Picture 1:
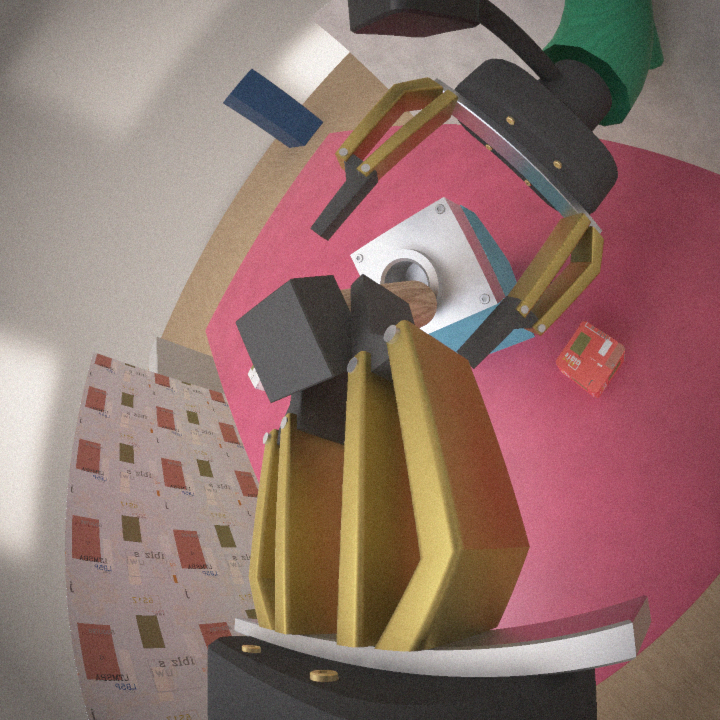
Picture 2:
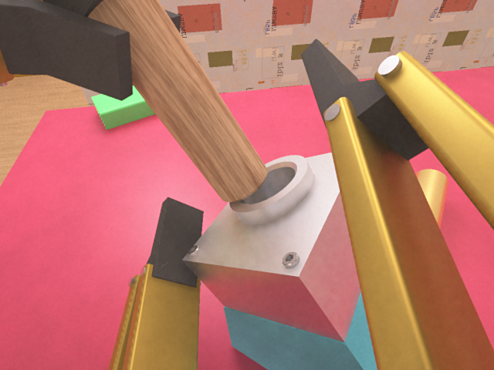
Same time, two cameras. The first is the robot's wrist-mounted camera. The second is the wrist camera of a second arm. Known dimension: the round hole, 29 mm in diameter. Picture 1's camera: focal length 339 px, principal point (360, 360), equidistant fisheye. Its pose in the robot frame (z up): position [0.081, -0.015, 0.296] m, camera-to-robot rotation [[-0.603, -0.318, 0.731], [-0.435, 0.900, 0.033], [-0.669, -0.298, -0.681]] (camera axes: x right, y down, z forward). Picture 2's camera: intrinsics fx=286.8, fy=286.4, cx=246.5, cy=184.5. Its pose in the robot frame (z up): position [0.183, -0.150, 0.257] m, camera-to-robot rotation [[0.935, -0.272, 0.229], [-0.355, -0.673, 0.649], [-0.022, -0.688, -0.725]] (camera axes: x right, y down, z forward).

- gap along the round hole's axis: 0.6 mm
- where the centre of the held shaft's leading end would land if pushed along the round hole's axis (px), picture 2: (246, 186)
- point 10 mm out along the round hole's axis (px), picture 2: (256, 165)
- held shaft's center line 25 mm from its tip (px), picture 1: (398, 308)

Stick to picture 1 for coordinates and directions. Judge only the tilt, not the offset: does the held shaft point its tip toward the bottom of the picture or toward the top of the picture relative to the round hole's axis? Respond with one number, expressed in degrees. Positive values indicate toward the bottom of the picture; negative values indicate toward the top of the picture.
1
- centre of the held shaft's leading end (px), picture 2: (245, 185)
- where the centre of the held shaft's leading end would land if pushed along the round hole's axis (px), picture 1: (415, 303)

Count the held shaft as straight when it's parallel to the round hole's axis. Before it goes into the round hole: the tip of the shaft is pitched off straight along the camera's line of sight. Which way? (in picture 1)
Away from the lens

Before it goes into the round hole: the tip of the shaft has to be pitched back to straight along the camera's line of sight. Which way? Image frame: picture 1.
Toward the lens
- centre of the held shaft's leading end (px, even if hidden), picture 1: (415, 304)
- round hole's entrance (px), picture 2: (266, 181)
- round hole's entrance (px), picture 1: (404, 284)
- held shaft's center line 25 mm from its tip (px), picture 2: (218, 147)
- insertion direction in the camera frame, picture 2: [0.52, 0.76, 0.39]

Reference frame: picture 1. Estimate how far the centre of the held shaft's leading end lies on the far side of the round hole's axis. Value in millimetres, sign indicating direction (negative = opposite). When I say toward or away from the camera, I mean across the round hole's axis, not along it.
-4.0

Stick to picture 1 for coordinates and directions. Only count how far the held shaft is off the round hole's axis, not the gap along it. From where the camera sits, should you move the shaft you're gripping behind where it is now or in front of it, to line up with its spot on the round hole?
Behind

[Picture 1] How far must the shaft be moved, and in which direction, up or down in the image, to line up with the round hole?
12.8 mm up

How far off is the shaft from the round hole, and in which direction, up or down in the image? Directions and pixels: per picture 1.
12.8 mm down
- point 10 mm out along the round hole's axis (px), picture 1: (397, 286)

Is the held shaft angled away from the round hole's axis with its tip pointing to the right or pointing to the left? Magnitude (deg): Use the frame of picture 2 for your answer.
1° right

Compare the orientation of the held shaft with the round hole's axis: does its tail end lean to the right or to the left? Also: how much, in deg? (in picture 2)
1° left
